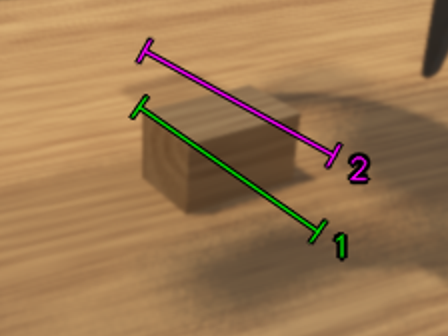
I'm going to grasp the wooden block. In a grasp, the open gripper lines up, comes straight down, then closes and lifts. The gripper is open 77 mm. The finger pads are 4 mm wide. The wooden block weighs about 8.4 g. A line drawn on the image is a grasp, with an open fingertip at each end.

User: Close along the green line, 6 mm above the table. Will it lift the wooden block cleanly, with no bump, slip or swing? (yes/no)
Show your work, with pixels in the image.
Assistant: Open fingertips: (139, 107) and (318, 231)
Way in: clear.
The fingers overlap it by 13 mm from their tips.
Width at the pads: 20 mm
Once gripped, the pads press on it head-on.
Weight: about 8.4 g
Center of mass: (219, 146), 1 mm horizontally from the middle of where it's gripped
The pads can hold that.
Answer: yes
